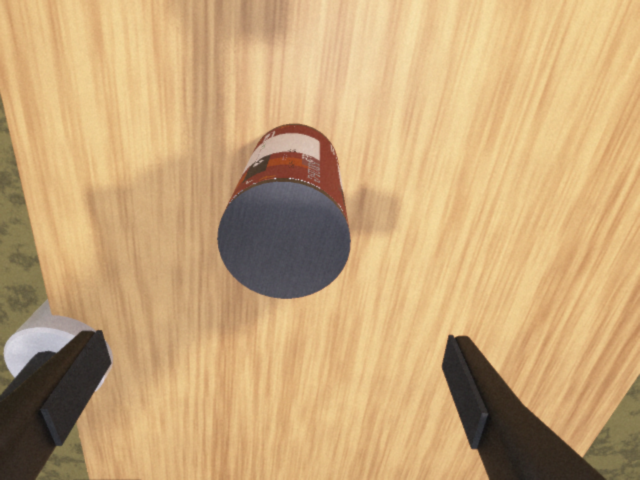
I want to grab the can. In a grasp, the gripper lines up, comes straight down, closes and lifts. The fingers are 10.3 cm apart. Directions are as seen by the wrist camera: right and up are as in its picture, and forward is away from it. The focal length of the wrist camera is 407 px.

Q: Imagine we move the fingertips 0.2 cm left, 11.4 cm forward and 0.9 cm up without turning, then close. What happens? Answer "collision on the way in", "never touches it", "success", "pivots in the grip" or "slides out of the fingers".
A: slides out of the fingers

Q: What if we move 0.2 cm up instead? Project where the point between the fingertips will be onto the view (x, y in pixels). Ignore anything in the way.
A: (277, 343)

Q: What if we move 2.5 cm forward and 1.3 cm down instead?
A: (284, 365)

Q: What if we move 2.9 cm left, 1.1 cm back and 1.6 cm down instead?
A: (171, 417)

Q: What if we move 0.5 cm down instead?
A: (277, 364)
